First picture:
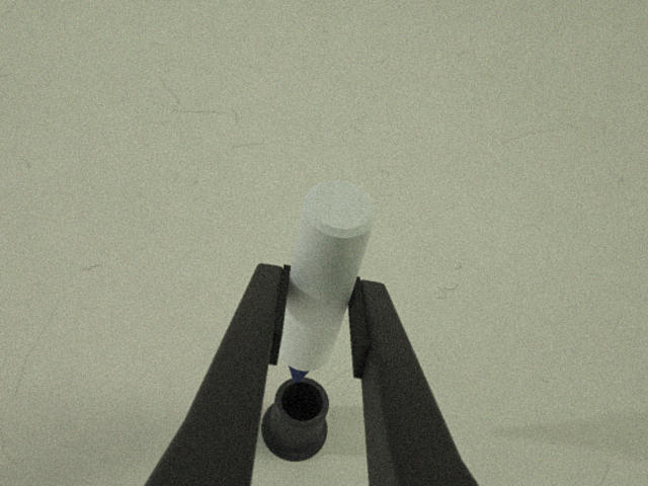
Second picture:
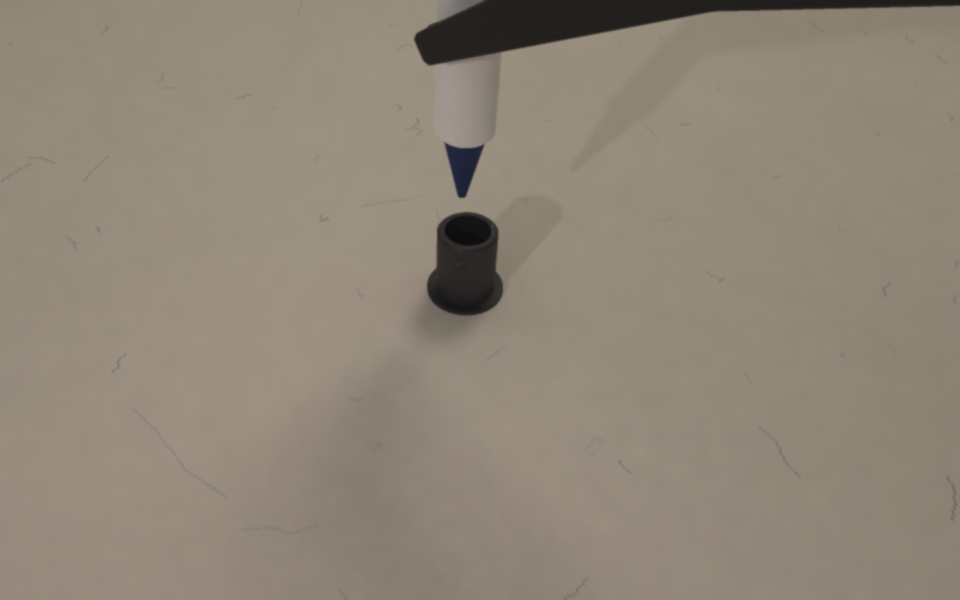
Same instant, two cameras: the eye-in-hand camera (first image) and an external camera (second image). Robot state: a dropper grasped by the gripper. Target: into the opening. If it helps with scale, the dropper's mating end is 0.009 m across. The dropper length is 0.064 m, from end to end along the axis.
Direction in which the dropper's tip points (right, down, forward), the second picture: [-0.05, 0.71, 0.70]
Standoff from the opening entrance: 11 mm
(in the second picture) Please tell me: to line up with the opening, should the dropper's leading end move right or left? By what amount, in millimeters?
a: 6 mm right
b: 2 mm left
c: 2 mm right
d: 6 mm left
c
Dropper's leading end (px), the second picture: (461, 195)
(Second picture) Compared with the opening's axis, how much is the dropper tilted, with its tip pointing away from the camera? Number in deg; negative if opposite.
0
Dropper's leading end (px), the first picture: (296, 379)
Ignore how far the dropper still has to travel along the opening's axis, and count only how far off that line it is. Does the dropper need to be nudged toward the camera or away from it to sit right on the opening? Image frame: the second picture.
Away from it
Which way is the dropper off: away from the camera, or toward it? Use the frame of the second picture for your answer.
toward
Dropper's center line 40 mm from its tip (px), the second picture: (470, 15)
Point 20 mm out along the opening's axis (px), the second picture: (471, 154)
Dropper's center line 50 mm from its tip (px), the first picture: (328, 253)
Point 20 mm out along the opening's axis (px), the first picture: (312, 363)
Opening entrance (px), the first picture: (302, 401)
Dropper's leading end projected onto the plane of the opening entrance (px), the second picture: (460, 236)
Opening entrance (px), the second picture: (467, 230)
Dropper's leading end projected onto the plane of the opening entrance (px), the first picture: (291, 399)
